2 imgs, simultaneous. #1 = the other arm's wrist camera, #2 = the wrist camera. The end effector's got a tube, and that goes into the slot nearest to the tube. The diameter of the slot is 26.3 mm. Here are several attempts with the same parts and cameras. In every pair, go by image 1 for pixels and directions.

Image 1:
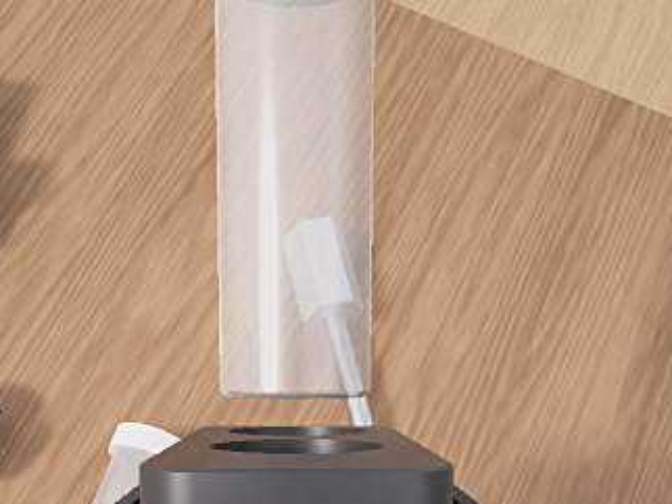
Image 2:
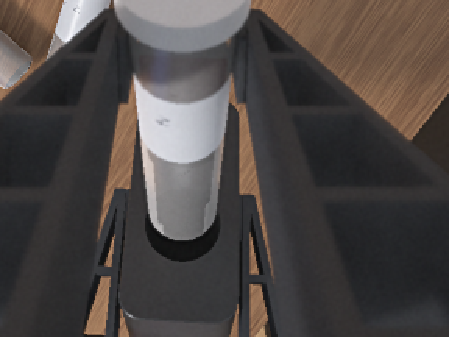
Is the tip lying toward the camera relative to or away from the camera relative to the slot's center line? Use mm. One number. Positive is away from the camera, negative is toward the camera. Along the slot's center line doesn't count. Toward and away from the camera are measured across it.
+2.7
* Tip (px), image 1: (295,396)
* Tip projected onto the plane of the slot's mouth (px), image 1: (295,444)
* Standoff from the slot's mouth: 7.3 mm

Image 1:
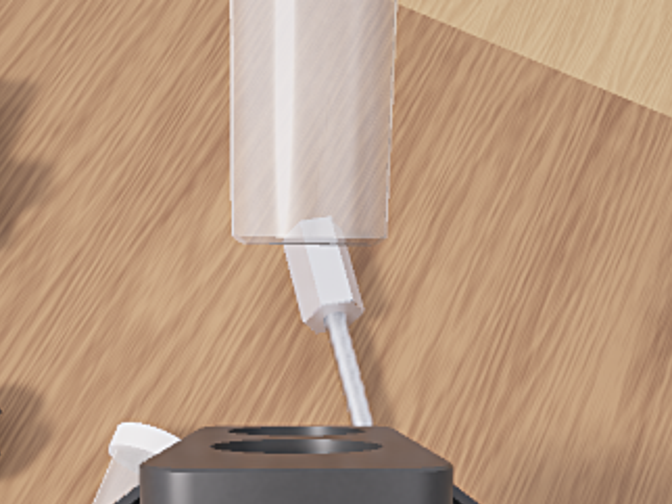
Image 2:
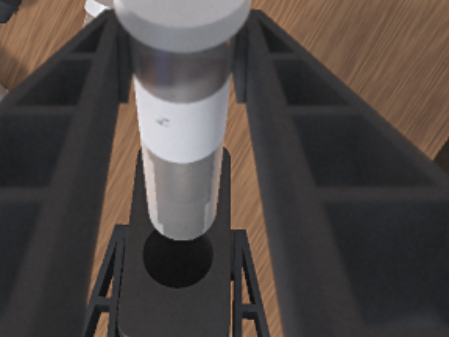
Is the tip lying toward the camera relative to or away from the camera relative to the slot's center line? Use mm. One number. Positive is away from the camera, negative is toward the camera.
+1.6
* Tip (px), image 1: (308,243)
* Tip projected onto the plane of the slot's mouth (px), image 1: (308,444)
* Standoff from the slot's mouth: 29.8 mm
